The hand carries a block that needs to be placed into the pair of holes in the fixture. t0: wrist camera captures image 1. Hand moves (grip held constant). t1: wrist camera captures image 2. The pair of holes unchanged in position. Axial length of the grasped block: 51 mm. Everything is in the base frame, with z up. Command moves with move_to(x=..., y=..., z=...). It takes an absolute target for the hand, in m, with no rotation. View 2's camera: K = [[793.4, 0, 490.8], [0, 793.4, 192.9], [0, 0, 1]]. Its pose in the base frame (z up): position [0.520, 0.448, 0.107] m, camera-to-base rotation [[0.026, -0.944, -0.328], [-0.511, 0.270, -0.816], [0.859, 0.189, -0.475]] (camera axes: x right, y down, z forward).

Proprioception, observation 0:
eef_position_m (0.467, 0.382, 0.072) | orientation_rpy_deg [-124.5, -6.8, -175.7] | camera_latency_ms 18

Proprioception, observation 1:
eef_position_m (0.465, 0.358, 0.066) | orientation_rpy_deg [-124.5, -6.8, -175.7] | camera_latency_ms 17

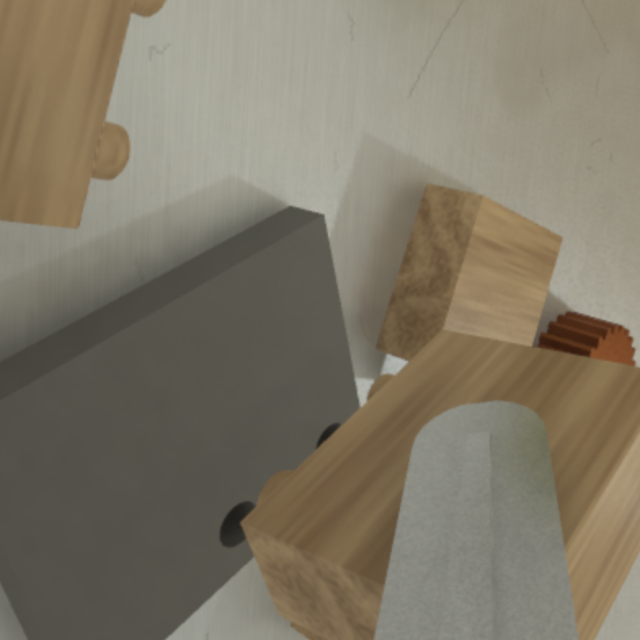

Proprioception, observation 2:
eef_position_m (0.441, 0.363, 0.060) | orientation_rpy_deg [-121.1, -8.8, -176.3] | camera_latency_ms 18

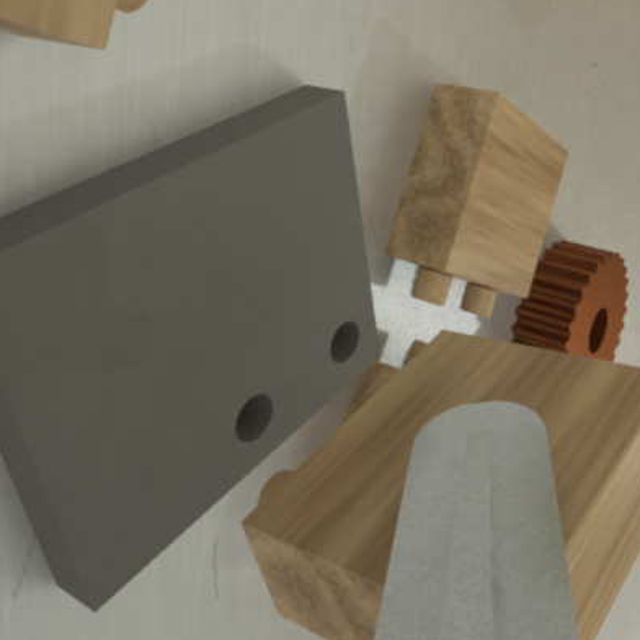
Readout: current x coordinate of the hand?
0.441 m

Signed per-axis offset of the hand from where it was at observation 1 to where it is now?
(-0.024, 0.005, -0.006)

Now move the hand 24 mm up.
move_to(x=0.441, y=0.363, z=0.084)
